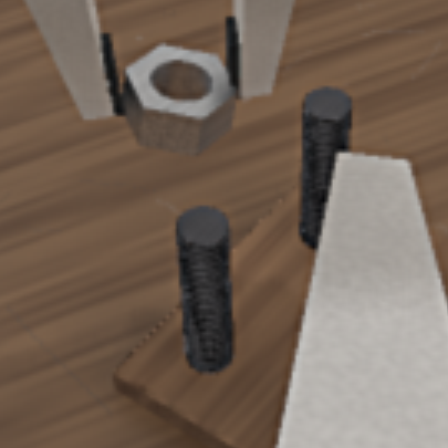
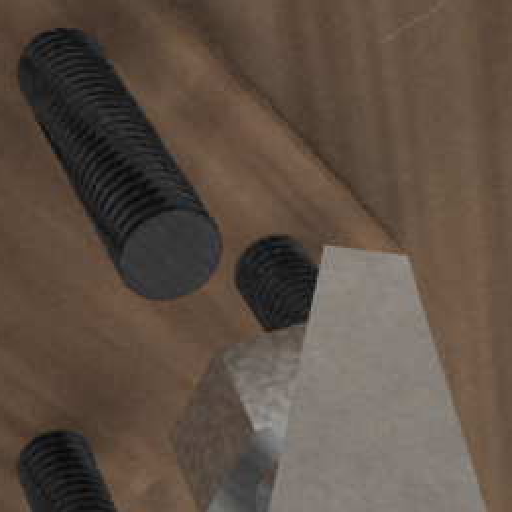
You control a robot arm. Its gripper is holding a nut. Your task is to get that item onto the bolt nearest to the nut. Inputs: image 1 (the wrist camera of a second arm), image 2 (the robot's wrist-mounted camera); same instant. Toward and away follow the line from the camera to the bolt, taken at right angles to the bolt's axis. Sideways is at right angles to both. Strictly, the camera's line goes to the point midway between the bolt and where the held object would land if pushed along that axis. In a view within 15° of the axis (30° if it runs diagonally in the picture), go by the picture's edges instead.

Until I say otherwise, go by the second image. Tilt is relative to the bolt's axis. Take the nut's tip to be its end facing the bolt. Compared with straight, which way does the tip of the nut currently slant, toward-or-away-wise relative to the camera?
Toward the camera
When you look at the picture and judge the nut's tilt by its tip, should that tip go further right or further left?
The tip should go further left.
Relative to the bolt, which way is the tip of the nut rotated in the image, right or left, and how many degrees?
Right, 5 degrees
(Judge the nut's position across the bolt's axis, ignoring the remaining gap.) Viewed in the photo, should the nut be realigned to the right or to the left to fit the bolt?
Left
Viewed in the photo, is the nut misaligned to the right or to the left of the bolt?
Right
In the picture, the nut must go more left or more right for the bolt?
More left
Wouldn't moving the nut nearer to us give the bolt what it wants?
No
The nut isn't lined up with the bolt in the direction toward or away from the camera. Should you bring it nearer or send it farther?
Farther
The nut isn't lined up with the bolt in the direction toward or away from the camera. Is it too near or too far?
Too near
